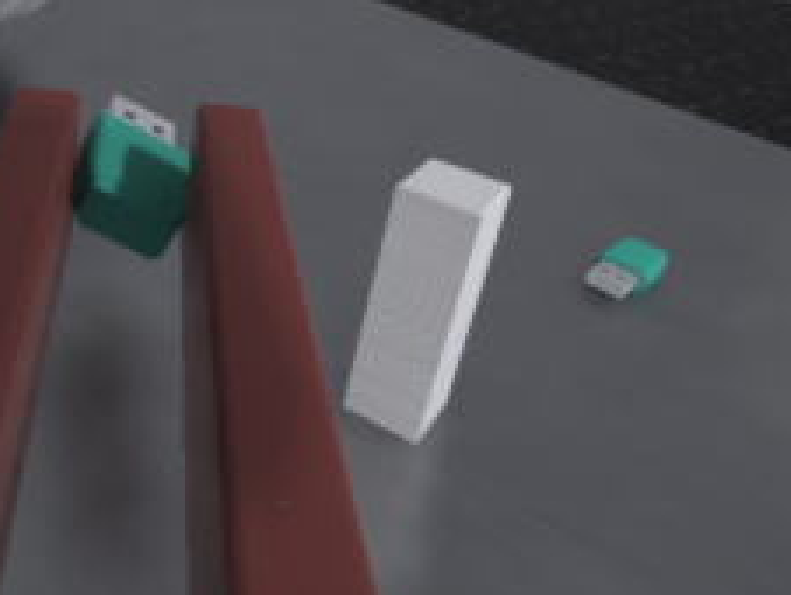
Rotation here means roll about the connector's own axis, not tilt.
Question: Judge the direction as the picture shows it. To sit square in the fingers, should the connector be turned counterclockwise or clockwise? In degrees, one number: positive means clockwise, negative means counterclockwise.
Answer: -24.3
